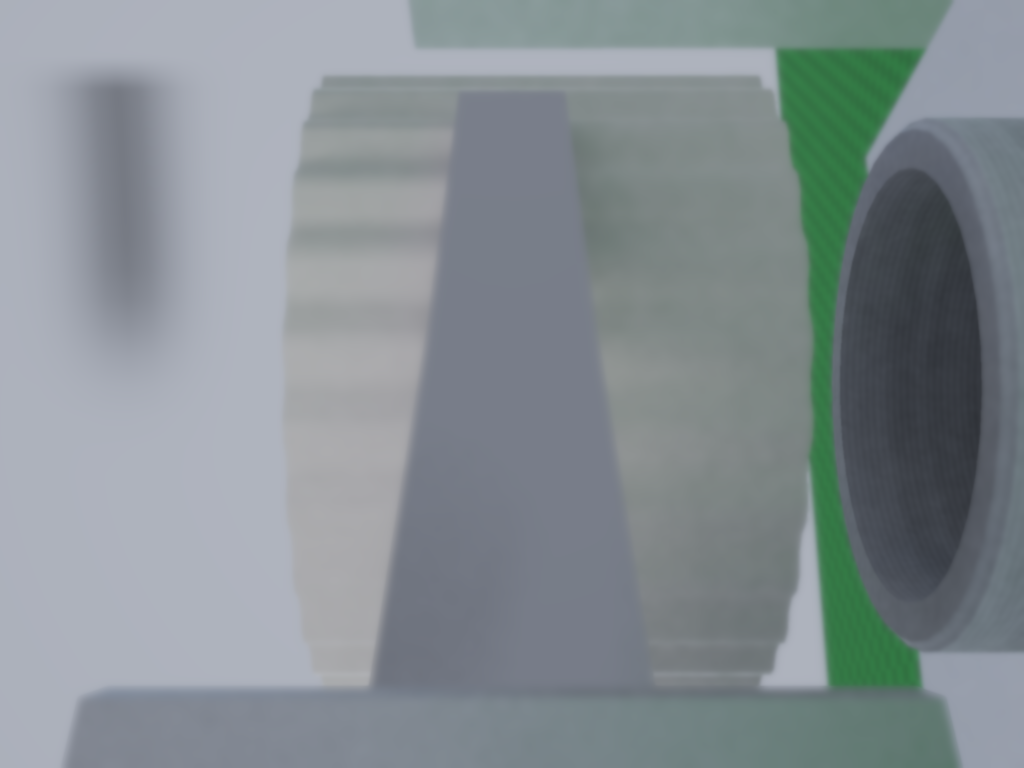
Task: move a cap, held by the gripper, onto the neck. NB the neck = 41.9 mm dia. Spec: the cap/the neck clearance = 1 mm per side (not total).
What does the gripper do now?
It's lined up and straight, so push it straight on.
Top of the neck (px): (898, 385)
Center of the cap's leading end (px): (738, 381)
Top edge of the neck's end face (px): (898, 135)
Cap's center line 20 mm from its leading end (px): (488, 381)
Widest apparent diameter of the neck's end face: 510 px
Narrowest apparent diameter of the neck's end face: 167 px
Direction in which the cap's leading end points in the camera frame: [1.00, 0.00, 0.00]

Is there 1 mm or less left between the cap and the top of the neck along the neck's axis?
No
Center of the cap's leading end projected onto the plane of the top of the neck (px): (897, 381)
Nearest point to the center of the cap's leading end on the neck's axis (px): (738, 385)
